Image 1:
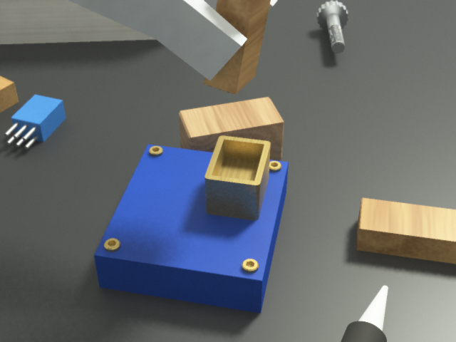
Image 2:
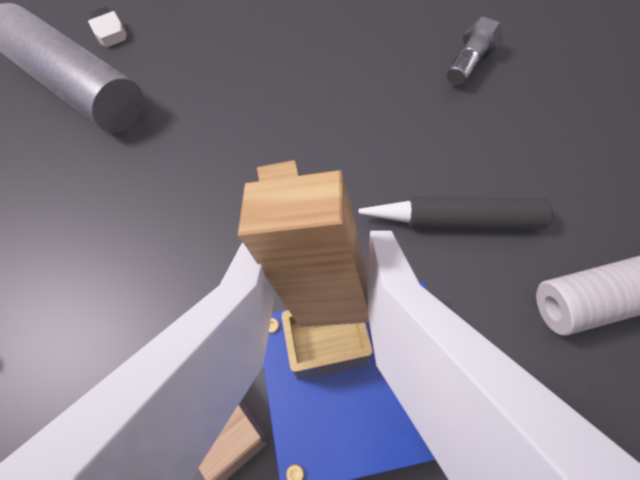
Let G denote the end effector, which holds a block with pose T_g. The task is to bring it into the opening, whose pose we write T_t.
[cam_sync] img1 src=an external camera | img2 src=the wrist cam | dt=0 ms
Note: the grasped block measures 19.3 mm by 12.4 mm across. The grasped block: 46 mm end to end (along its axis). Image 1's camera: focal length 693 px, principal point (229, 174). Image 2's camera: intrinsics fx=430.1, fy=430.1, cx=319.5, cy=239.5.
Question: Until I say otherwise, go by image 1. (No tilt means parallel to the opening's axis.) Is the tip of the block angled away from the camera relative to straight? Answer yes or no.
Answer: no
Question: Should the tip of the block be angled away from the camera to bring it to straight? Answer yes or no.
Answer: yes
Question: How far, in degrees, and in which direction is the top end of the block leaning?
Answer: 9° to the right
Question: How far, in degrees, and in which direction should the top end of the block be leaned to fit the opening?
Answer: 9° to the left
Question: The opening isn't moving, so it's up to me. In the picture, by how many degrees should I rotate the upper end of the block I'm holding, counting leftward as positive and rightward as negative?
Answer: 9°
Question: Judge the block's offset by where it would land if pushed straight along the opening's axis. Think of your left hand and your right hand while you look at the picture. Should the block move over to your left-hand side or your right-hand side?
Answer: It should move over to the right-hand side.
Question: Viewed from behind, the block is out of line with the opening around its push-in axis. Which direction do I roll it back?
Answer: Counterclockwise
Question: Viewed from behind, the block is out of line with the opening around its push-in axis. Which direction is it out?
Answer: Clockwise
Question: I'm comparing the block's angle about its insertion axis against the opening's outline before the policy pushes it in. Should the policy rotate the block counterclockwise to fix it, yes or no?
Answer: Yes.
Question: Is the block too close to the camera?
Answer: Yes.
